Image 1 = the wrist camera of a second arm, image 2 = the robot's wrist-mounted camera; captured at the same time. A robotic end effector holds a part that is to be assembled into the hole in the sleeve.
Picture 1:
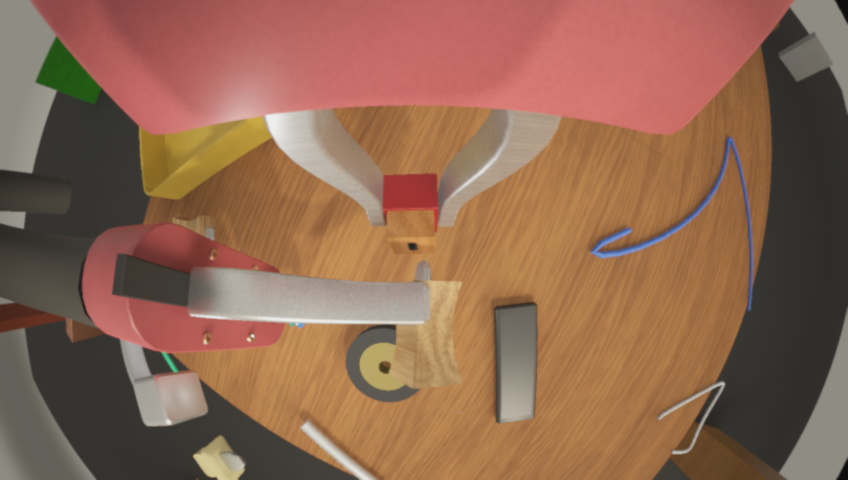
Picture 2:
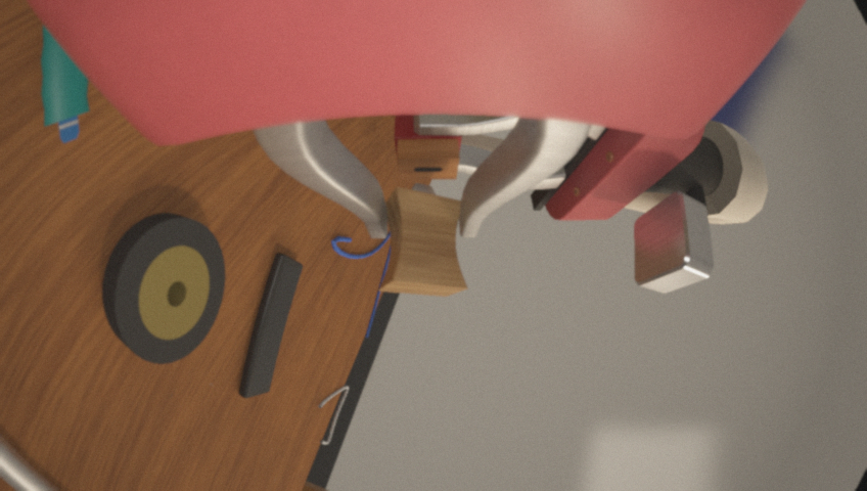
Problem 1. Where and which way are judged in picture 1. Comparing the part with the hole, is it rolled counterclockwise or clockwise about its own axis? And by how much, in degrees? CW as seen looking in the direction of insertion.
23.4° clockwise

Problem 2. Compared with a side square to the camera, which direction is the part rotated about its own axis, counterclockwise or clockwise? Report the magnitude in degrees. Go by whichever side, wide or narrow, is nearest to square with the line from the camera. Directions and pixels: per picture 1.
21.8° clockwise

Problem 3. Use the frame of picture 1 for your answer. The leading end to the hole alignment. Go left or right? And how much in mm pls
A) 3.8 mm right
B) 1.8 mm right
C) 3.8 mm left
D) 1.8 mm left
C

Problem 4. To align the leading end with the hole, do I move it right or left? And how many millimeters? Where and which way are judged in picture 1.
3.8 mm left

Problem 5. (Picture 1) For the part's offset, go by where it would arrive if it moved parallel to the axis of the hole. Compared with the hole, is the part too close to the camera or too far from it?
Too far

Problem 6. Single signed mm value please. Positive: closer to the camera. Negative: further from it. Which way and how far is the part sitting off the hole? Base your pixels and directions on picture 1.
-2.1

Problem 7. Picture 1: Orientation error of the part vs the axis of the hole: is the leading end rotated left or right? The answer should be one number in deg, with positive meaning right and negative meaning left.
+0.3

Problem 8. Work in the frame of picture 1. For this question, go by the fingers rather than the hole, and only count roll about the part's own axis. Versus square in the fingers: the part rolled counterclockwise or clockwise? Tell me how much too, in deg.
23.4° clockwise
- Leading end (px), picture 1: (422, 262)
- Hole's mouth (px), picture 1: (412, 246)
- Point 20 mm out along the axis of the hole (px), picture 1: (412, 298)
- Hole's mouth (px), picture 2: (428, 169)
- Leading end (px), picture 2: (423, 185)
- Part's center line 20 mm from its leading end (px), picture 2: (422, 228)
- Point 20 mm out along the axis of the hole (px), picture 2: (429, 211)
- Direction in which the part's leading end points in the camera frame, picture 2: [0.01, -0.94, 0.33]
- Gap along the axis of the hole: 5.7 mm
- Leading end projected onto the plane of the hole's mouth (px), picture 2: (423, 174)
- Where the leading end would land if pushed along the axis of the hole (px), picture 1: (422, 247)

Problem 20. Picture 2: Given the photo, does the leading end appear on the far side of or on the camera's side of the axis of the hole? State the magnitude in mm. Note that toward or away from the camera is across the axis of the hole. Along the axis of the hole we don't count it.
3.6 mm to the far side

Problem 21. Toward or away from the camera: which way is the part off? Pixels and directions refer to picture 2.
Away from the camera
